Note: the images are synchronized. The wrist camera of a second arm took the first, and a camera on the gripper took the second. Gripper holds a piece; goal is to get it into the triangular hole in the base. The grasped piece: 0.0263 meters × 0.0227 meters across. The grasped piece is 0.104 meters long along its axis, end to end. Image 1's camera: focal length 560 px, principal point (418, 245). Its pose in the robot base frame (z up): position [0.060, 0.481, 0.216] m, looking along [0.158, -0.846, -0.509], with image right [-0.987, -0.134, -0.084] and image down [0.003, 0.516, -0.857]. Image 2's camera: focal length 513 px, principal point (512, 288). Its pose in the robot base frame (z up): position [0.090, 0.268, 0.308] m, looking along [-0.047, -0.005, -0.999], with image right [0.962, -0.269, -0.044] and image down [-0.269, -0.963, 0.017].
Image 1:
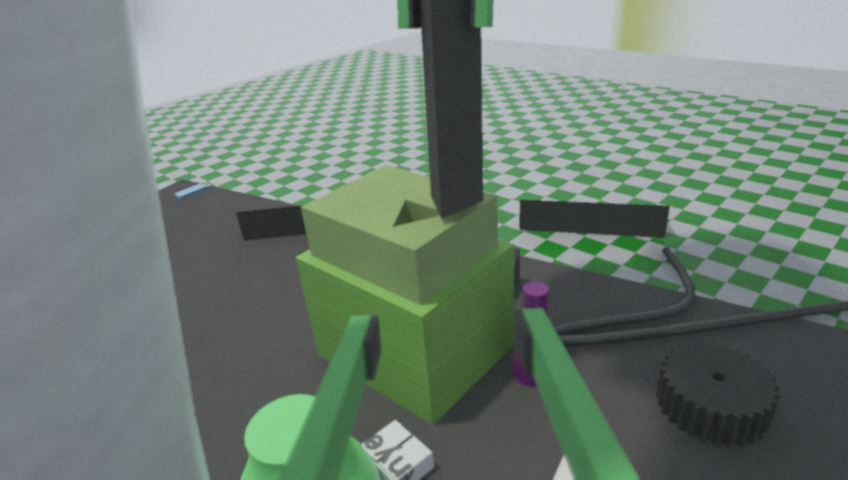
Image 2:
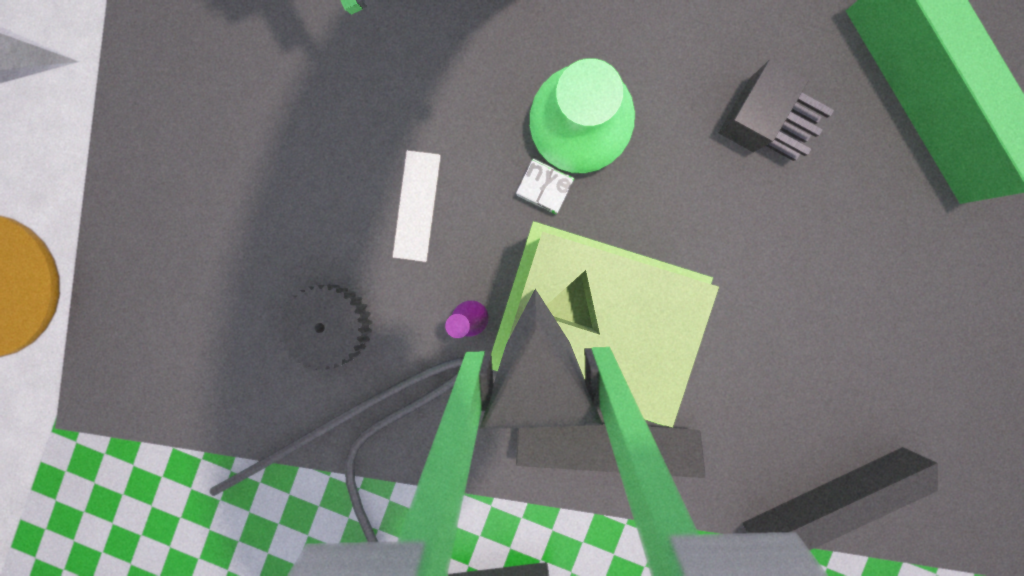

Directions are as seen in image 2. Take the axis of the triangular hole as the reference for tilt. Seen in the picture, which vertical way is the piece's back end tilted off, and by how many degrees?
Down, 3°

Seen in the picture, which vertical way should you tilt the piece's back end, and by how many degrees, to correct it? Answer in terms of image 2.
Up, 3°

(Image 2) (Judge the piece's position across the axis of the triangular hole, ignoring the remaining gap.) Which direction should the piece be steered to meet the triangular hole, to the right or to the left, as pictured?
It should be steered to the right.

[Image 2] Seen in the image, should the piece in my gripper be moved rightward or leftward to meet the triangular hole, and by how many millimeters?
Rightward, 15.3 mm

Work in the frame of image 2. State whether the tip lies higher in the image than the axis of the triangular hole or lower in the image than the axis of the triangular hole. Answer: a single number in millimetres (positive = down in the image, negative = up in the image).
7.5

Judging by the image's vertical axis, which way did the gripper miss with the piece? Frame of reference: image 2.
Down

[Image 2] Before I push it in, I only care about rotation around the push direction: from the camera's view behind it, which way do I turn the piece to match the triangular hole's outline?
Clockwise

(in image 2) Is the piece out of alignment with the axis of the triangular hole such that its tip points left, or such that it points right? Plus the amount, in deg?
0°

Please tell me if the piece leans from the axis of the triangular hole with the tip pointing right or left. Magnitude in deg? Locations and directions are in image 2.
0°
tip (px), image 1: (451, 206)
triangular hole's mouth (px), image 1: (415, 213)
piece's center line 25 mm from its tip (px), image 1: (449, 155)
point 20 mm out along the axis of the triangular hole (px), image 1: (411, 173)
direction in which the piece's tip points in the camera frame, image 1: [0.06, 0.88, 0.47]
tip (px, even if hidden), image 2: (537, 324)
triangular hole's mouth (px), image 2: (574, 306)
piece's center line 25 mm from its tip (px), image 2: (537, 334)
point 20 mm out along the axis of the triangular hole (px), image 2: (578, 309)
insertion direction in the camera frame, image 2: [0.04, -0.02, 1.00]
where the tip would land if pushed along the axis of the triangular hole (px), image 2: (536, 324)
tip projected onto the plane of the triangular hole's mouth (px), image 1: (451, 209)

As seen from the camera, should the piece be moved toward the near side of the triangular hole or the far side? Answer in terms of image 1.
near

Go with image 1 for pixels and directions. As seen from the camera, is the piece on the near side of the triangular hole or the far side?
far

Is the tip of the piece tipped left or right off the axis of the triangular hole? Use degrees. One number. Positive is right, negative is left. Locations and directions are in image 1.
-1

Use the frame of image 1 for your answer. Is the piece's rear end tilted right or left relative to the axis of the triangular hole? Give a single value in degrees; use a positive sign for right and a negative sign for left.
1
